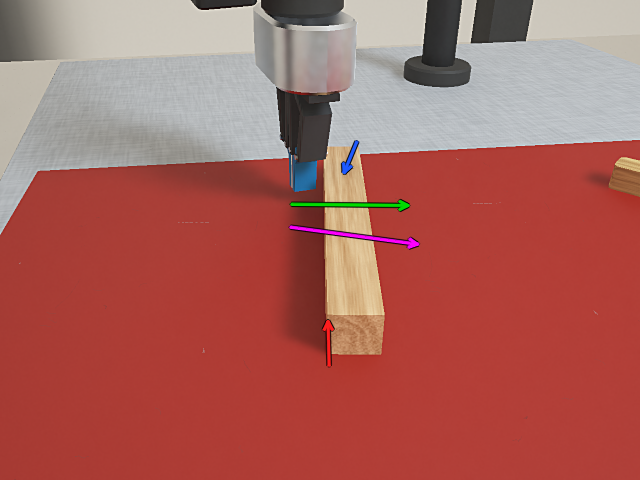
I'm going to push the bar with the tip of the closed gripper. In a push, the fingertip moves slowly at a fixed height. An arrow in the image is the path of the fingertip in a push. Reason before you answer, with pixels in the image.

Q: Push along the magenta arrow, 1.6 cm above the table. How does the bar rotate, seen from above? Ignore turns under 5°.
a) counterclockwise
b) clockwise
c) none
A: Center of mass: (346, 227)
Path: (290, 227) to (417, 244)
Looking along the push, its line passes 1.2 cm right of the center of mass.
Pushing on the right turns it counterclockwise.
Answer: a
